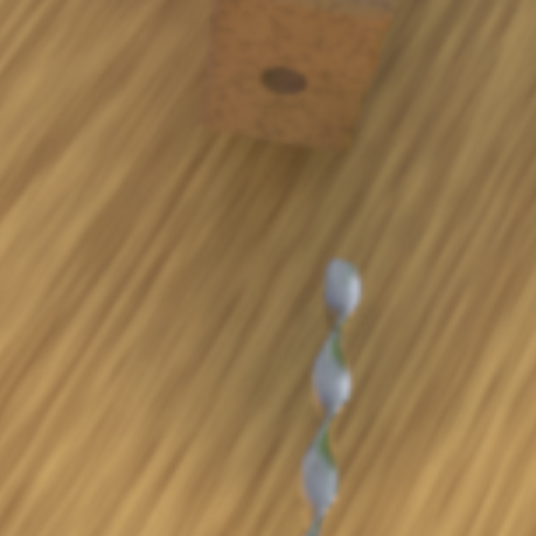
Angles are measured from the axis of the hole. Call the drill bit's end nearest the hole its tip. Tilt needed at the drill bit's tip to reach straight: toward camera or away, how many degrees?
Away, 3°
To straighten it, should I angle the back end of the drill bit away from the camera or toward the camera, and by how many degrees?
Toward the camera, 3 degrees
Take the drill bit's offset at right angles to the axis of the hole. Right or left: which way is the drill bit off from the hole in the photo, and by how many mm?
Right, 9.3 mm
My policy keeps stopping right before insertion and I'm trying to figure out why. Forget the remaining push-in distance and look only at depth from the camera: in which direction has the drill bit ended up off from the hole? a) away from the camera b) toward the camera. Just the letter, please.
b
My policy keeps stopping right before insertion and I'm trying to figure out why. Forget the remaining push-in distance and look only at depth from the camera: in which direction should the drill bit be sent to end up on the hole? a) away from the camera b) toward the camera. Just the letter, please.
a
